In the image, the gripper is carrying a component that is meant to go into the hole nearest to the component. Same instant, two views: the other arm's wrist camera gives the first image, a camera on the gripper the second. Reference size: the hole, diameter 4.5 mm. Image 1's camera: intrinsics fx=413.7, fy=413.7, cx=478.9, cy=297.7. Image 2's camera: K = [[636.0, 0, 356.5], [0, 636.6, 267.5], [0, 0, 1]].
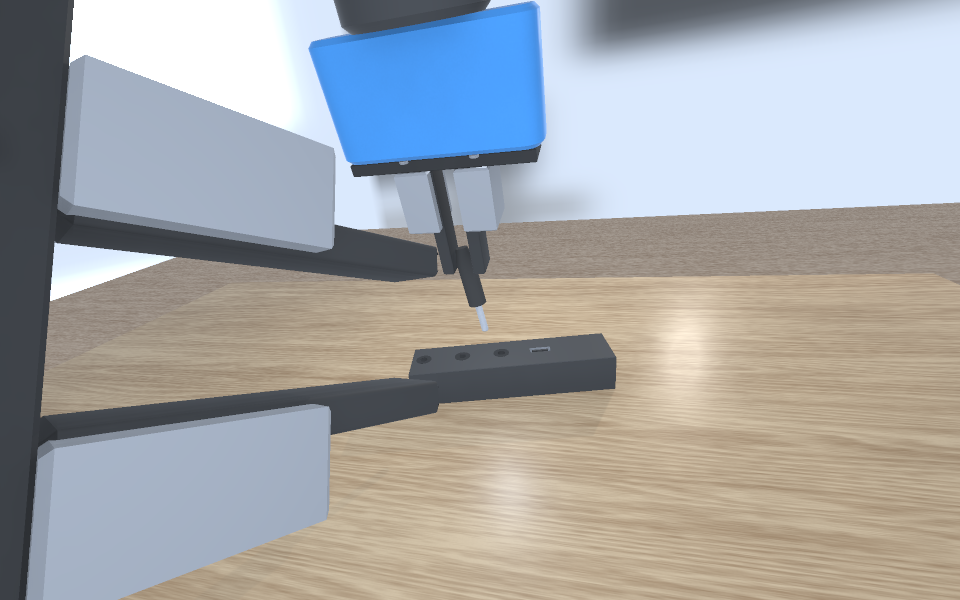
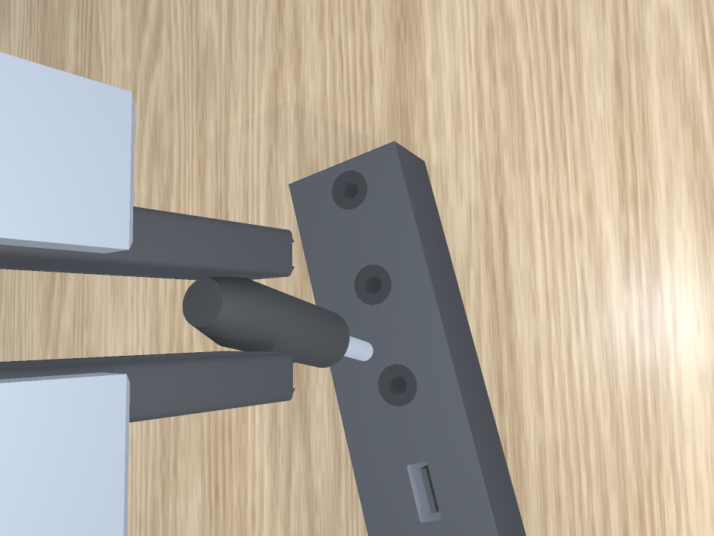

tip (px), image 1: (485, 330)
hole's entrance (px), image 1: (501, 352)
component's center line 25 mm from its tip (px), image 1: (474, 292)
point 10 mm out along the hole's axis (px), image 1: (500, 338)
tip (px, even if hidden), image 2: (365, 351)
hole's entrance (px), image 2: (397, 385)
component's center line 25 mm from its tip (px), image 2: (304, 333)
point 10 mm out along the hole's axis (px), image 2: (379, 389)
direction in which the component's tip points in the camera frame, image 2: [0.43, 0.24, 0.87]
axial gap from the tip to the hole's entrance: 15 mm
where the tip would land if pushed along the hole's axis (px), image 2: (393, 348)
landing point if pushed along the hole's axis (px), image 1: (487, 352)

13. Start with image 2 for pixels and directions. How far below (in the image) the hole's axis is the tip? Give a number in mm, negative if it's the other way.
-8

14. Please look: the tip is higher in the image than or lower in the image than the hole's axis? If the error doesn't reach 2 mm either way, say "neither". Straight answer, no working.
higher

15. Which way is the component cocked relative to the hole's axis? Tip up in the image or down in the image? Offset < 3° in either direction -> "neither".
down

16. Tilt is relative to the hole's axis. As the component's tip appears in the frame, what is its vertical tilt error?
Tip tilted down
